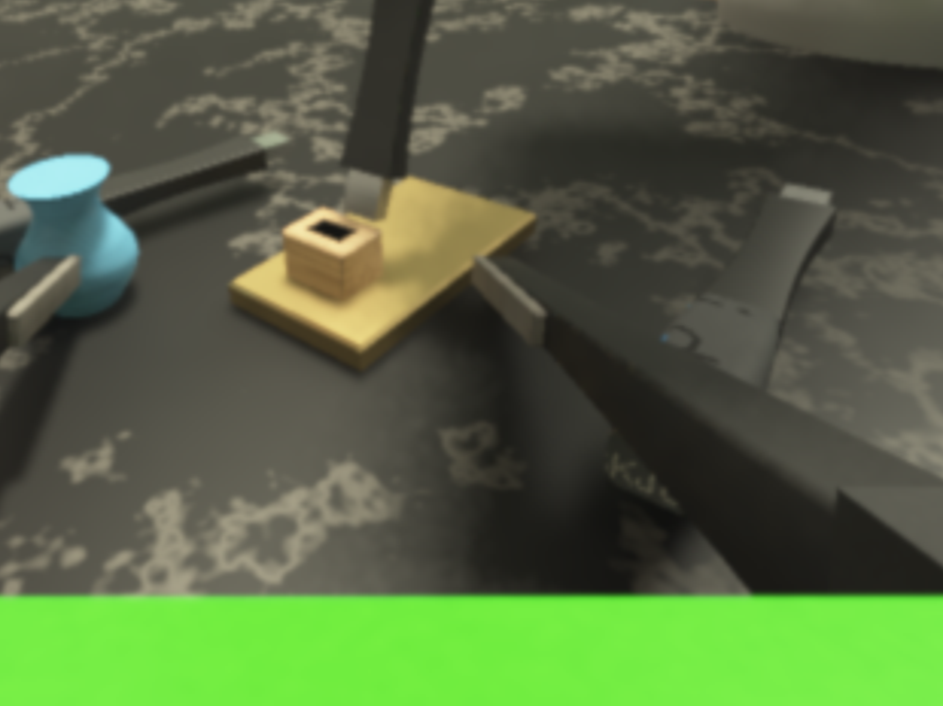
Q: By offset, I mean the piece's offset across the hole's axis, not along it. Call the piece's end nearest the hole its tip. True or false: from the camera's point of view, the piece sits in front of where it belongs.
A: False
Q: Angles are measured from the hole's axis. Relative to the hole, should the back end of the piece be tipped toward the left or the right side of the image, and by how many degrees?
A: Toward the left side, 13 degrees
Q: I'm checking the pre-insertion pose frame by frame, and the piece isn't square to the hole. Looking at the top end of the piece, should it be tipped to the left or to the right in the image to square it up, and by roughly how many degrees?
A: To the left, about 13°
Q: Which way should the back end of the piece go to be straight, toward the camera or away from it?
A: Toward the camera, by 15°.
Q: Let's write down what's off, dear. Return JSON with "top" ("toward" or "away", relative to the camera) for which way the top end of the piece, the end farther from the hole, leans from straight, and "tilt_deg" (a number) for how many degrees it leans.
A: {"top": "away", "tilt_deg": 15}
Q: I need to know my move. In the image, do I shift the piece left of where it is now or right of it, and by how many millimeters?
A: Left of it, 6.2 mm
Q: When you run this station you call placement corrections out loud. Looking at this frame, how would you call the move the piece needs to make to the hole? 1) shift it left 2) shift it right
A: 1
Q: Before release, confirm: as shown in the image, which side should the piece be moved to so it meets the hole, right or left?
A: Left
